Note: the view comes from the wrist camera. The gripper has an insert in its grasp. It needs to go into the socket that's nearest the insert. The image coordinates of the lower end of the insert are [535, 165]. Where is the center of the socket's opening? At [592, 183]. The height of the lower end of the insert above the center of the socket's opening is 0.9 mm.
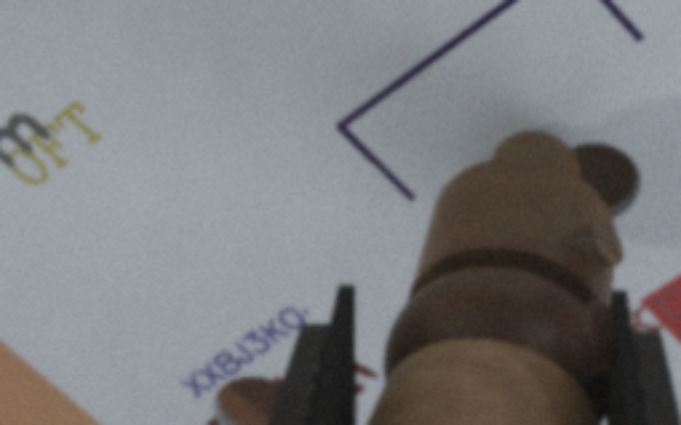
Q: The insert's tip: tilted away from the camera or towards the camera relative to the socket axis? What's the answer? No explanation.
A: towards
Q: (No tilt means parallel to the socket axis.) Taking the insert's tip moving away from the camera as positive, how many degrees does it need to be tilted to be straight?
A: 3°
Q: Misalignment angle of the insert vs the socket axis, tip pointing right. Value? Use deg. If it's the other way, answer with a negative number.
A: 7
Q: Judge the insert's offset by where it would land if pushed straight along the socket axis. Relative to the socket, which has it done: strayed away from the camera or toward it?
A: toward
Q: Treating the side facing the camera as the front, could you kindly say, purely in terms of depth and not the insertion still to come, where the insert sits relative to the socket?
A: In front of it
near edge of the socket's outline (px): [591, 144]
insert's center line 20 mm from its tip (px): [515, 275]
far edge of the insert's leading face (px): [538, 199]
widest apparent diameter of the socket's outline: 93 px
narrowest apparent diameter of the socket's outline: 77 px
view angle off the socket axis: 36°
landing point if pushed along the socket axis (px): [535, 161]
